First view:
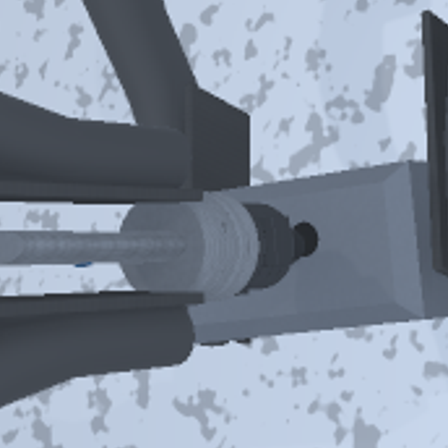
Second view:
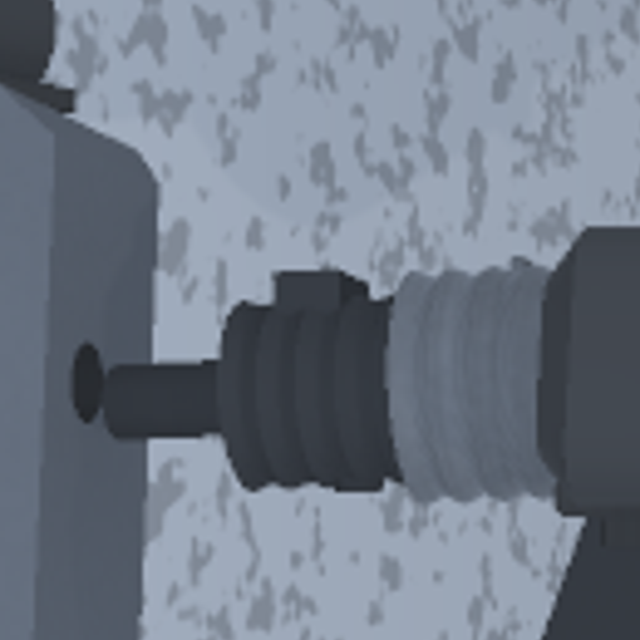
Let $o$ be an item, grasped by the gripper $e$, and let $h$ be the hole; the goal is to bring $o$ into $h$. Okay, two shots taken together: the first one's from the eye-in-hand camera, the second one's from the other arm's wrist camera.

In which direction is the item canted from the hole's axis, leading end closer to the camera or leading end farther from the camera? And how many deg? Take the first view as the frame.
Farther, 3°

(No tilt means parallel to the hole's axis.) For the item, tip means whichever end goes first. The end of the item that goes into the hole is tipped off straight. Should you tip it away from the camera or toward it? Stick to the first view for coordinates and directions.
toward

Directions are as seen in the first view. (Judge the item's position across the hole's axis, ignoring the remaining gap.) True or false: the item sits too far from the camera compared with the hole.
True

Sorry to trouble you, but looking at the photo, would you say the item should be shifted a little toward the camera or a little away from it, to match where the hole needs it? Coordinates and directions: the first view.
toward

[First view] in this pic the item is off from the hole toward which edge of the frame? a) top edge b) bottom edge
b

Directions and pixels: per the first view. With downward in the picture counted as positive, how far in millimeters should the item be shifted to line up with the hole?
-1 mm
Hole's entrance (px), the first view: (304, 239)
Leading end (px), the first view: (291, 246)
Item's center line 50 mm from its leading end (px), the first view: (18, 248)
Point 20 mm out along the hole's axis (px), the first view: (205, 239)
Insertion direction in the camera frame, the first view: [0.46, -0.03, 0.89]
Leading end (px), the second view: (115, 403)
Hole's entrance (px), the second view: (87, 382)
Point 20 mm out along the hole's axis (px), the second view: (437, 386)
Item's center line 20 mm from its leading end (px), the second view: (465, 385)
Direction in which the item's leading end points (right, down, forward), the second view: [-0.98, 0.04, 0.20]
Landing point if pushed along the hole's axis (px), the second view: (91, 402)
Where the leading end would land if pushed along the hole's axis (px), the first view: (297, 245)
